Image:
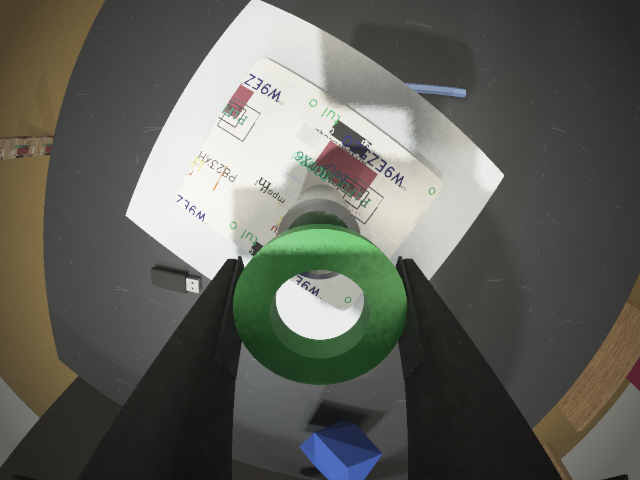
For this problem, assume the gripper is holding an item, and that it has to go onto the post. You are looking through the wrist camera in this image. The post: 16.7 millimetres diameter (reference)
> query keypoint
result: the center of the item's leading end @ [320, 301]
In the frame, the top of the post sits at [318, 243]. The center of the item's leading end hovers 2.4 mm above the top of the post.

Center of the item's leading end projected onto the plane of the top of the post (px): [320, 296]
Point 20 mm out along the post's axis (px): [314, 291]
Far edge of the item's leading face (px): [316, 364]
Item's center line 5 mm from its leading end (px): [320, 313]
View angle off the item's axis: 24°
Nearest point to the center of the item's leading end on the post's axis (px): [318, 247]
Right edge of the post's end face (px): [351, 245]
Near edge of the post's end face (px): [320, 210]

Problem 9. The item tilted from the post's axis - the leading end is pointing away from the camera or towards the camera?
Away

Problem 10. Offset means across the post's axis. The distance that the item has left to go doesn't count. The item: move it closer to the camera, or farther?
Closer

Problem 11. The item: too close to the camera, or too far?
Too far

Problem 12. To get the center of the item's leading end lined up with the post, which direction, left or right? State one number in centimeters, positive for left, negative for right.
0.1
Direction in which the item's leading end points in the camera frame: [0.00, -0.18, 0.98]
